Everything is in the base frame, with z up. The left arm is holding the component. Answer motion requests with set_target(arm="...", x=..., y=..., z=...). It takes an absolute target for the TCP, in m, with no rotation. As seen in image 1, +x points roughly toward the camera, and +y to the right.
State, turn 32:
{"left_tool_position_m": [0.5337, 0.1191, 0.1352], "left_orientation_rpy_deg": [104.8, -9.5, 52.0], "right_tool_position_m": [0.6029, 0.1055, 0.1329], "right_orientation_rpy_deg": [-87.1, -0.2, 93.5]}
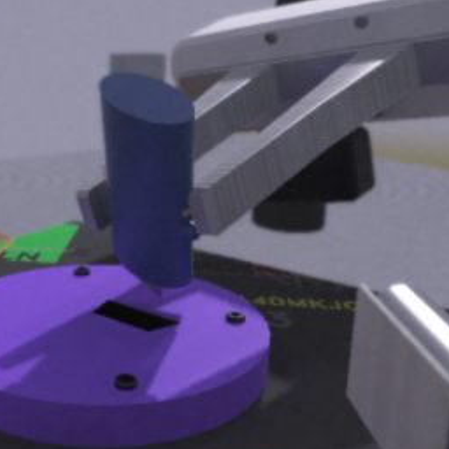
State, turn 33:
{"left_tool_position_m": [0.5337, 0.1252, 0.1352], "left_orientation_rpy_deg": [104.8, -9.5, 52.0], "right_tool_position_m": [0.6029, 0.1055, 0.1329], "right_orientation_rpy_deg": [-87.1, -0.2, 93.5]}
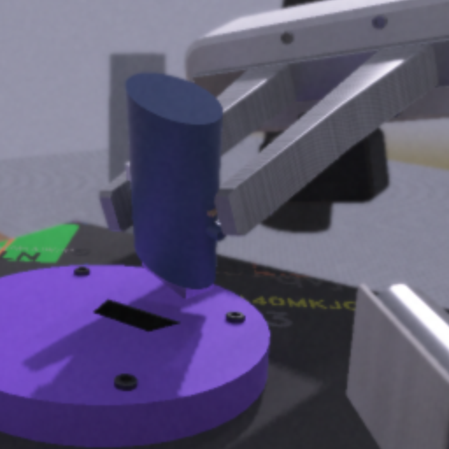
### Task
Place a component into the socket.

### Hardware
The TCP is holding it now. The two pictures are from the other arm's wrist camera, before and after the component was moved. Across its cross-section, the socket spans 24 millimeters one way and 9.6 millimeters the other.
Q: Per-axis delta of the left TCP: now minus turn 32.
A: [0.0000, 0.0061, 0.0000]

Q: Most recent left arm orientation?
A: [104.8, -9.5, 52.0]
